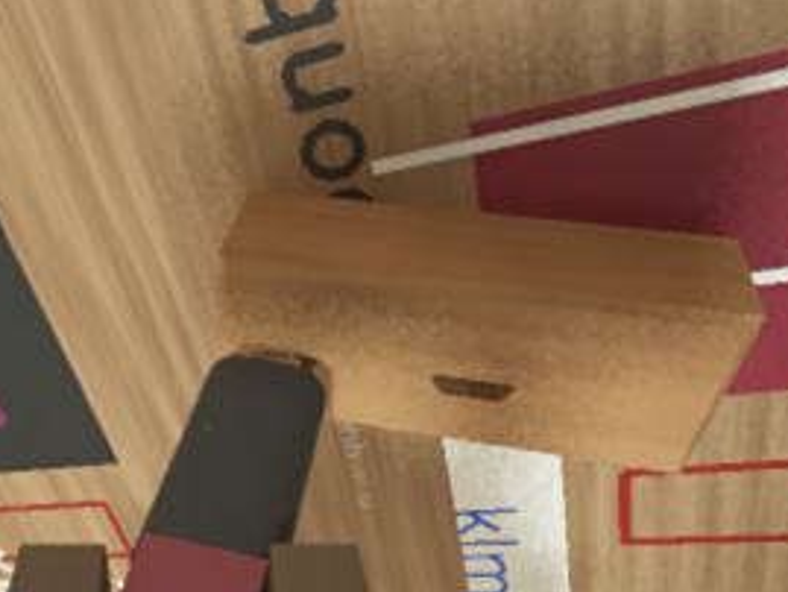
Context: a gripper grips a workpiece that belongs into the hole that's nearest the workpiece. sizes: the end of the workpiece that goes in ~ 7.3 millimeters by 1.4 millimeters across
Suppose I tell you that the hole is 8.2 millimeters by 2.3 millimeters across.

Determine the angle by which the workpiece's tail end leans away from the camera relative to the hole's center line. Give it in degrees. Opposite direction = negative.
0
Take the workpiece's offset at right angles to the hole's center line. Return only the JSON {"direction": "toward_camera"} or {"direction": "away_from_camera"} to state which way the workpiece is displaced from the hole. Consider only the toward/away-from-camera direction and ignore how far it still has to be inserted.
{"direction": "toward_camera"}
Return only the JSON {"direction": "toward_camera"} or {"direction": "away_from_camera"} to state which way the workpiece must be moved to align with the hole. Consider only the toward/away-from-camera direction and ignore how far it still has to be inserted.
{"direction": "away_from_camera"}
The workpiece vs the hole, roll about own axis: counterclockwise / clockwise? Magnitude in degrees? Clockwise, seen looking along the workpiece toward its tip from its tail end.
3° clockwise
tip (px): (277,359)
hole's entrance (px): (289,362)
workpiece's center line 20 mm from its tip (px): (248,447)
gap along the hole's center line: 1.7 mm
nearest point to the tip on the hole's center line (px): (287,369)
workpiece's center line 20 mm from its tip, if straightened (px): (246,447)
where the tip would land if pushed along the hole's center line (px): (279,352)
